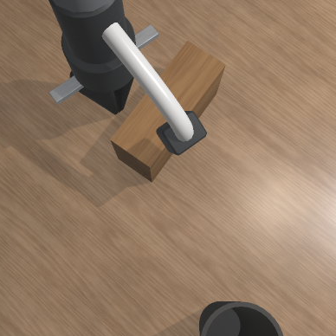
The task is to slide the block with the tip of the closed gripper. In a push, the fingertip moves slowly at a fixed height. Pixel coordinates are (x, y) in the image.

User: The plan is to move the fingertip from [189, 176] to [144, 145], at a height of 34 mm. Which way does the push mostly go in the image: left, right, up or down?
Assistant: left

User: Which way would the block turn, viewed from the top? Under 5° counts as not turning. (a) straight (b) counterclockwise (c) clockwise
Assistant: c
